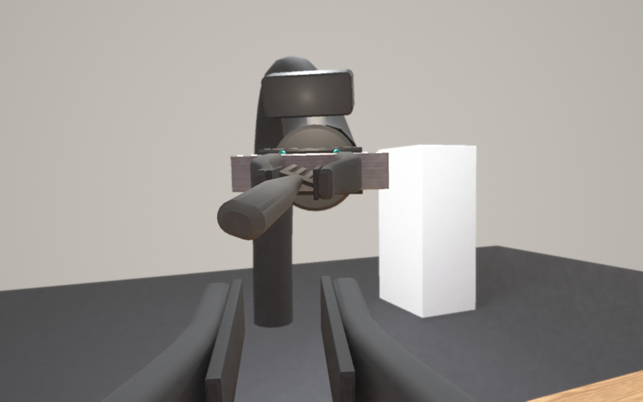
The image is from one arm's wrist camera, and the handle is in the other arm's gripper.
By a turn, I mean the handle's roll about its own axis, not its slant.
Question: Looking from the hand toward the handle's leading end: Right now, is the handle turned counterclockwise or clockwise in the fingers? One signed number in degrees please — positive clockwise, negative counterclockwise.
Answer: -19

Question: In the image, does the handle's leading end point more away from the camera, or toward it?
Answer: toward

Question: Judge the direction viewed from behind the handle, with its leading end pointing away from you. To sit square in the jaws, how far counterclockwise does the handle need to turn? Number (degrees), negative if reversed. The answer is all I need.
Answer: -19

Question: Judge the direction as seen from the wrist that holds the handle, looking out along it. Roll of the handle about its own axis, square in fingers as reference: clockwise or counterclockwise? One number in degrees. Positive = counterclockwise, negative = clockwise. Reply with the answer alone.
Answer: 19
